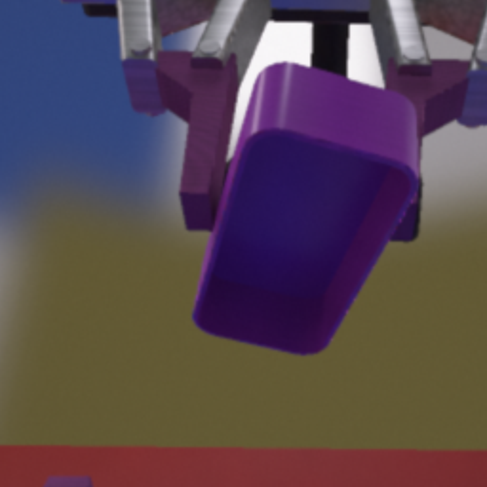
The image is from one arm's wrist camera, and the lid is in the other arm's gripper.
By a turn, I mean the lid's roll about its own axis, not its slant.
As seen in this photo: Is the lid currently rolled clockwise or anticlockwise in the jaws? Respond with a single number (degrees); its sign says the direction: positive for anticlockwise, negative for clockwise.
-17
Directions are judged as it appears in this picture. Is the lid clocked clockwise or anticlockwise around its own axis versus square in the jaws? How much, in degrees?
clockwise, 17°
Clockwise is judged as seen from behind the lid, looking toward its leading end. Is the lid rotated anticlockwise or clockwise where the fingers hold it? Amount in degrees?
anticlockwise, 17°
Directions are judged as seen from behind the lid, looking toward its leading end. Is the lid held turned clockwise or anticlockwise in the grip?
anticlockwise
